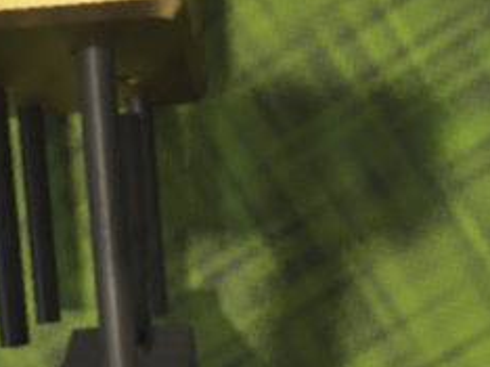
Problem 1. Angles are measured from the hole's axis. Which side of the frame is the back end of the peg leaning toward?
Left
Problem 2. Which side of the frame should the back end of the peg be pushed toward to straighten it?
Right
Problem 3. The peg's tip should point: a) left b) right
a
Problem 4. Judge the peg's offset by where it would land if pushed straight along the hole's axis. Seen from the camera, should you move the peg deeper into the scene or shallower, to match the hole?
Deeper
